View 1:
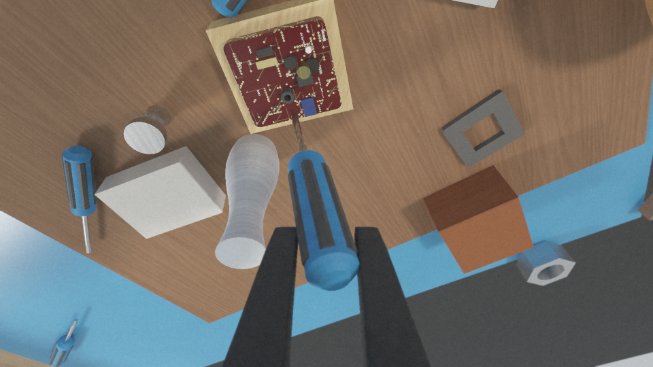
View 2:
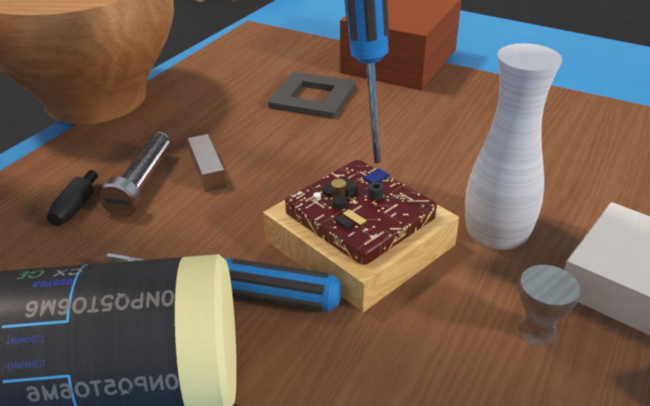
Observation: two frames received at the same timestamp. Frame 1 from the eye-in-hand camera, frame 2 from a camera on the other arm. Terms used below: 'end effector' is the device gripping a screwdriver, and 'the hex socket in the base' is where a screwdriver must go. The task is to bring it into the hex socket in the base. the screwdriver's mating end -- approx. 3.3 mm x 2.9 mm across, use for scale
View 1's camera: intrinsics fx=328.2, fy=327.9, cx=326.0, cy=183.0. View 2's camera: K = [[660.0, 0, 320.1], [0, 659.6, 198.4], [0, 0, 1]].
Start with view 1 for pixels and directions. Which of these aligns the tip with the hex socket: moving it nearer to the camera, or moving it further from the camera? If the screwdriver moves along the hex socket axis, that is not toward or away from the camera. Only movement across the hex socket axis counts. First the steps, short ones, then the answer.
View 1: tip at x=293, y=111, hex socket at x=287, y=97
View 2: tip at x=377, y=161, hex socket at x=376, y=186
Let g be the gap along the axis, d the offset away from view 1's camera, and s the offset to the right in view 1
s ≈ 2.8 mm
In view 1 it looks 6.1 mm out along the axis: 0.43 g + 0.9 d - 0.02 s = 6.1
In view 2 it looks 10.2 mm out along the axis: 0.81 g + 0.31 d + 0.5 s = 10.2
Solving: g = 10.1 mm, d = 2.0 mm
Final answer: nearer
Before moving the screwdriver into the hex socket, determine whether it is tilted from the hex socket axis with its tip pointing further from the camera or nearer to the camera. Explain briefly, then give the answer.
Tip at x=293, y=111
50 mm back along its center line: x=307, y=169
If it were straight, that would be at x=294, y=175
The difference has a component of 5.7 px nearer to the camera
At about 2.15 px/mm, that's 5.7 / 2.15 = 2.7 mm
Its back end leans asin(2.7 / 50) = 3° that way, so its tip points further from the camera
Final answer: further
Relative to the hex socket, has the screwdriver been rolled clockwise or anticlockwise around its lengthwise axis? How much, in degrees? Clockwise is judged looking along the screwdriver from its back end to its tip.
Can't tell exactly from this view: somewhere between 32° clockwise and 4° anticlockwise. I'd look again from closer, or from another side.
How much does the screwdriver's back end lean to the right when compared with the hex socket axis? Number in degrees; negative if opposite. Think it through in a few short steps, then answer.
Tip at x=293, y=111
50 mm back along its center line: x=307, y=169
If it were straight, that would be at x=294, y=175
The difference has a component of 13.0 px to the right
At about 2.74 px/mm, that's 13.0 / 2.74 = 4.7 mm
Its back end leans asin(4.7 / 50) = 5° that way, so its tip points to the left
Final answer: 5
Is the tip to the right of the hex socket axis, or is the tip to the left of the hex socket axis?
right
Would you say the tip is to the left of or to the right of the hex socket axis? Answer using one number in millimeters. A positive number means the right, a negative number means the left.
2.8
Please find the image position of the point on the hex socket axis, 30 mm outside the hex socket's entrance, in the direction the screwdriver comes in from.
x=287, y=128
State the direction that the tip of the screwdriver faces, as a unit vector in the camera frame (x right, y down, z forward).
[-0.18, -0.60, 0.78]
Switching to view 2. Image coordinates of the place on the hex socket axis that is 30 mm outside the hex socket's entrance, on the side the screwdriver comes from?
x=378, y=124
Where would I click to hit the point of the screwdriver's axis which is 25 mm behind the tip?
x=373, y=107
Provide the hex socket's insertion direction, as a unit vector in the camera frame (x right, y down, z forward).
[0.02, 0.80, 0.60]
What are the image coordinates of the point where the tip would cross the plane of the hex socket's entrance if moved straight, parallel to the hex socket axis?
x=376, y=181
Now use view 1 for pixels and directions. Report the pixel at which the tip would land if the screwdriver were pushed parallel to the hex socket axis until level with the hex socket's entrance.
x=293, y=101
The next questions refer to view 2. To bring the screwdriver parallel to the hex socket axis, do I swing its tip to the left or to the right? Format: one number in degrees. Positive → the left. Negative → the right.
5
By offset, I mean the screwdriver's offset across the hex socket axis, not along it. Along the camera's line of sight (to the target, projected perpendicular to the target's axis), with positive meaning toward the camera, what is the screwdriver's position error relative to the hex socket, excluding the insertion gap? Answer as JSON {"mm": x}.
{"mm": -3.4}
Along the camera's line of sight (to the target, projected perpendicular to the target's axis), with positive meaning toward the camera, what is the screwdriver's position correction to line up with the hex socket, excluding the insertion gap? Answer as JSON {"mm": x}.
{"mm": 3.4}
